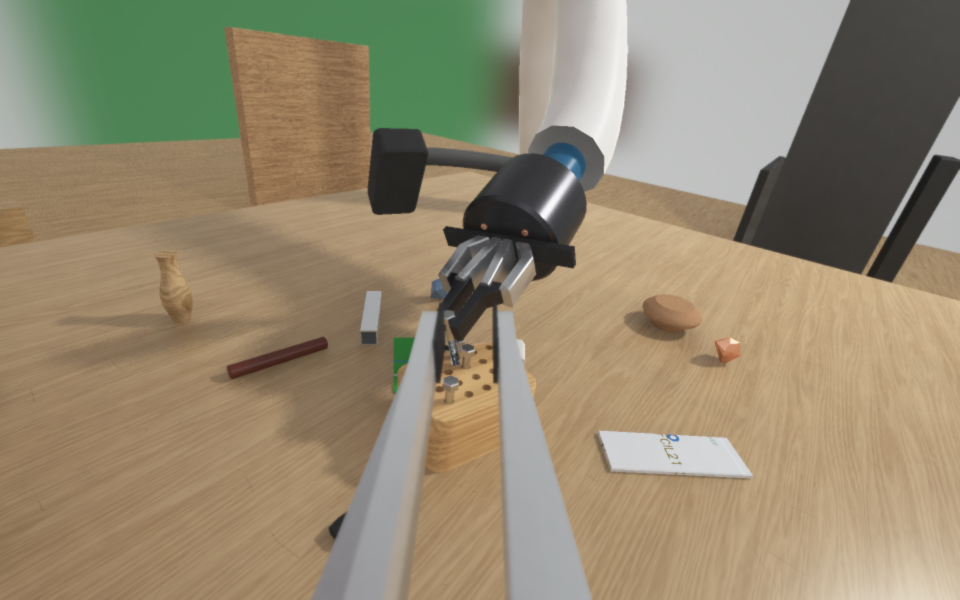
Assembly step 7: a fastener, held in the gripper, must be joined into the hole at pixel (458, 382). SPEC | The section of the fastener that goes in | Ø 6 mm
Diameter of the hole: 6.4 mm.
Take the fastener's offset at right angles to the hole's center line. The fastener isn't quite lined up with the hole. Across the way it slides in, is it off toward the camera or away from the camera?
away

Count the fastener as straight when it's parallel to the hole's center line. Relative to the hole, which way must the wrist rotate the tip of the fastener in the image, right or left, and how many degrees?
Left, 11 degrees

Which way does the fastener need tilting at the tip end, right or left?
Left

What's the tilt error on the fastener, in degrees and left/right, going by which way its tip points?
11° right

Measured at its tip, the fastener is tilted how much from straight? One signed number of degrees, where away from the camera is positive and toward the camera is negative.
+4°

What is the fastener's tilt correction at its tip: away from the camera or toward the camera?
The tip needs 4° toward the camera.

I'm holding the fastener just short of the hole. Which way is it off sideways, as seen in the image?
Left.

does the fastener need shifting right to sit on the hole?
yes

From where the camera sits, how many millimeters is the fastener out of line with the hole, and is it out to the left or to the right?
3 mm, to the left
